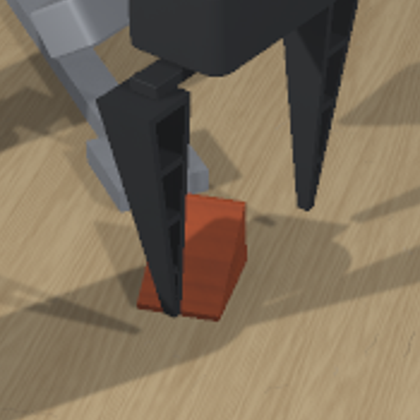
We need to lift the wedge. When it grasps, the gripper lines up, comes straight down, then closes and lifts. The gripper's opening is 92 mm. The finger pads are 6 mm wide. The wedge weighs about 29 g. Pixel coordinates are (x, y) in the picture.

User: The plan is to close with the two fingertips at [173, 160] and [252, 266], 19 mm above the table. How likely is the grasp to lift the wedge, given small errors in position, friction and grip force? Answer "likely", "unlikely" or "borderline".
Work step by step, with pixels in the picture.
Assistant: Way in: clear.
The fingers overlap it by 14 mm from their tips.
They meet a corner or a slope.
That's too steep for friction to hold.
Answer: unlikely
